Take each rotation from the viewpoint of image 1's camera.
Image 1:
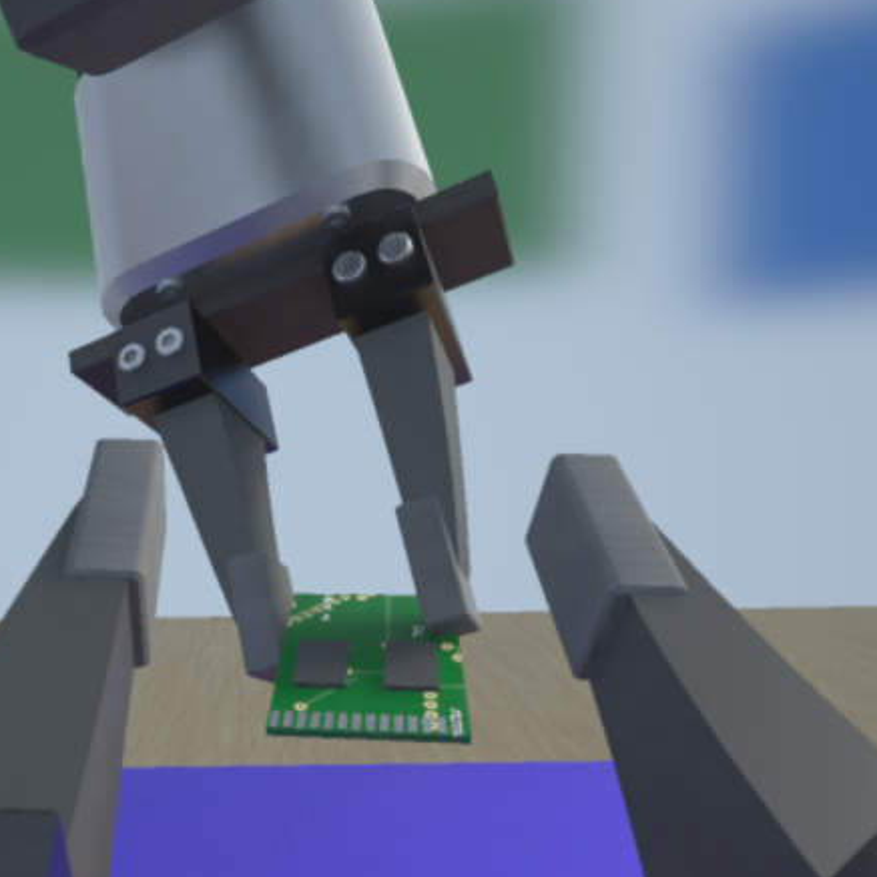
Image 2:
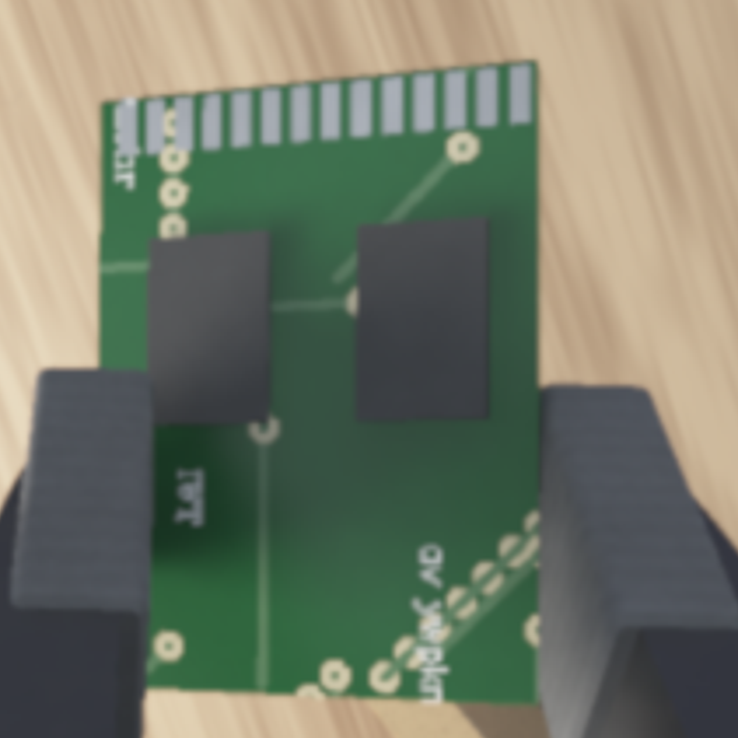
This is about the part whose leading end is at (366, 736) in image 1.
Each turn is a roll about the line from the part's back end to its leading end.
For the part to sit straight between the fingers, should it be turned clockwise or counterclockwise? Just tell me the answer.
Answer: counterclockwise

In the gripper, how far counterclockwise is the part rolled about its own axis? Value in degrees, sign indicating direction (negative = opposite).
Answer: -20
